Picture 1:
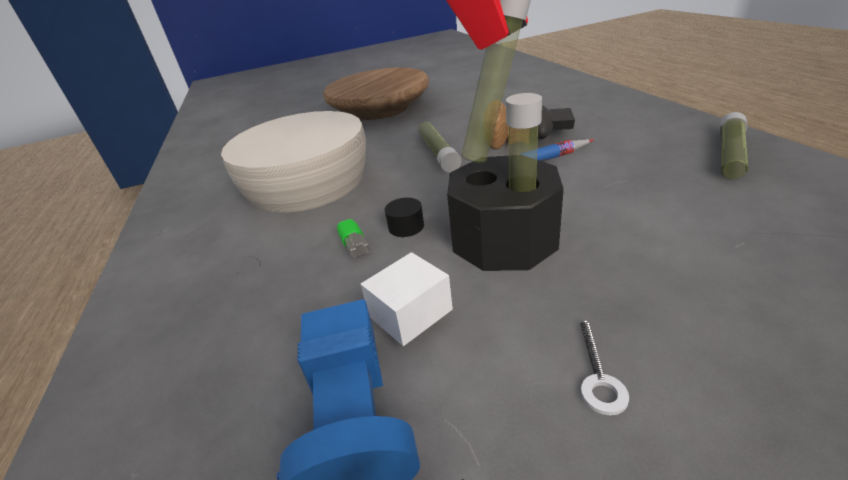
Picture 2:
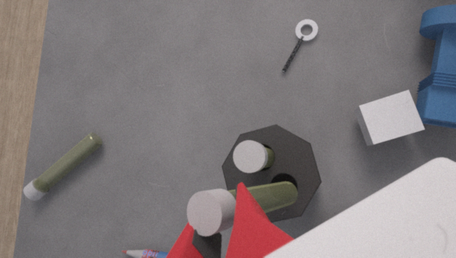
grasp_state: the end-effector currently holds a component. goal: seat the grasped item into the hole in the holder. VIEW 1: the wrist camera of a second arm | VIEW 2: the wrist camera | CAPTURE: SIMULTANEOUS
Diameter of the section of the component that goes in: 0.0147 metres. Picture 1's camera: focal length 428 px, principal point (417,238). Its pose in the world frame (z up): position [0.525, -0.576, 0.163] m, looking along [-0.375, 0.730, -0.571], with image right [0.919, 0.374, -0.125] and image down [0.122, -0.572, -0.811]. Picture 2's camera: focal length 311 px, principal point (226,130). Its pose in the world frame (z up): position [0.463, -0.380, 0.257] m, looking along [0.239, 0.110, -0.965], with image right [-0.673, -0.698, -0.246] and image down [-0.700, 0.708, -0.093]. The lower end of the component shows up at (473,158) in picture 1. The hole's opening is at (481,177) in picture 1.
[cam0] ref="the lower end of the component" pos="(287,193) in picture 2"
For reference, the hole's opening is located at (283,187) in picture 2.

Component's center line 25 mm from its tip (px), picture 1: (484,115)
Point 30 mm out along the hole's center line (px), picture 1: (479,129)
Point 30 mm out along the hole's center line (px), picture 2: (279,191)
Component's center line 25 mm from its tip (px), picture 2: (269,197)
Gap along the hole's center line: 12.1 mm
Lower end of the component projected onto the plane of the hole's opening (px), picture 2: (288,191)
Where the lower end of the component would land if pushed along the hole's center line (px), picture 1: (474,177)
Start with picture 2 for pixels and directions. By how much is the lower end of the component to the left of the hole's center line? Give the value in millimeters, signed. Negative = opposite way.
-3.0
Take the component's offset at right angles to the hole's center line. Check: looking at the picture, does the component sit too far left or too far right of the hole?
Too far right
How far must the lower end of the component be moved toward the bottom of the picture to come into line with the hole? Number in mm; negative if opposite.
-2.7
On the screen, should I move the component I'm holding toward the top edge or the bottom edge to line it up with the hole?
top
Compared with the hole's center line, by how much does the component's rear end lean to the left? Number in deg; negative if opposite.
+19.1
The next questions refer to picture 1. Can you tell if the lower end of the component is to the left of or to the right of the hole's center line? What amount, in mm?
3.9 mm left
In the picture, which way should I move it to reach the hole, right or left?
right
